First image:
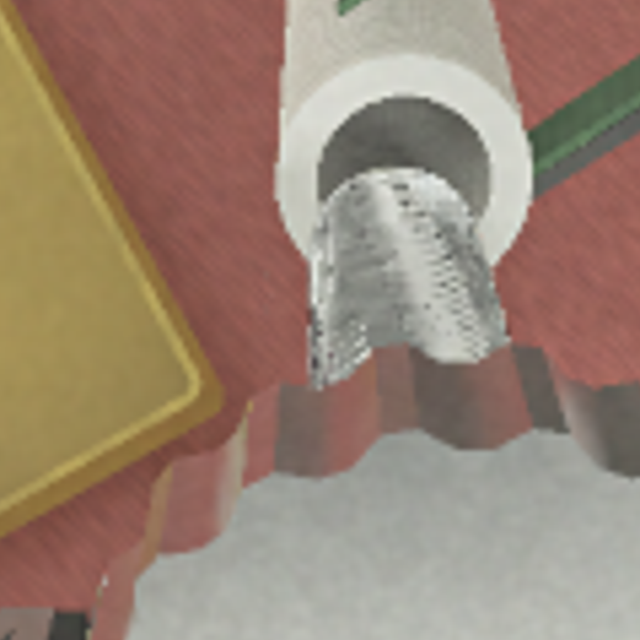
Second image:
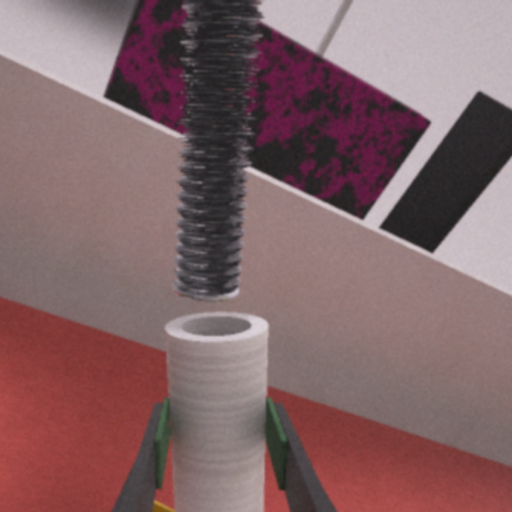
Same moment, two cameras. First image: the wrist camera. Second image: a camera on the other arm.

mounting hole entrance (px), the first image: (404, 182)
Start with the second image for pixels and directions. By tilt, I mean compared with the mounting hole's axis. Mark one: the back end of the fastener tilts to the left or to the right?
right
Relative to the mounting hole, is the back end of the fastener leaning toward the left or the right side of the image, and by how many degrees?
Toward the right side, 5 degrees
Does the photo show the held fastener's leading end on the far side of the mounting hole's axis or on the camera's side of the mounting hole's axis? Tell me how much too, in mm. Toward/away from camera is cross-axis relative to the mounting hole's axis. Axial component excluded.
3.8 mm to the far side
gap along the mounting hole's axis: 9.2 mm
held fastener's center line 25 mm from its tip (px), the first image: (403, 314)
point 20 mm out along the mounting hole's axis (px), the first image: (410, 246)
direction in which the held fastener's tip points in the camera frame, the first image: [0.00, -0.41, 0.91]
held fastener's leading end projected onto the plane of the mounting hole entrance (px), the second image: (206, 322)
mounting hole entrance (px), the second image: (216, 325)
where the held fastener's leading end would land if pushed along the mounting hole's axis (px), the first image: (392, 218)
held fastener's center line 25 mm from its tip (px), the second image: (211, 202)
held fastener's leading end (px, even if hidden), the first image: (394, 247)
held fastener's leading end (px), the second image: (206, 291)
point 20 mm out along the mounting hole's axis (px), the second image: (215, 256)
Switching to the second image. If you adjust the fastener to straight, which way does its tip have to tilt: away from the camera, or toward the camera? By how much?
Toward the camera, 4 degrees
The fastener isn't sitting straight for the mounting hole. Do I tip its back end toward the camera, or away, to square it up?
Away
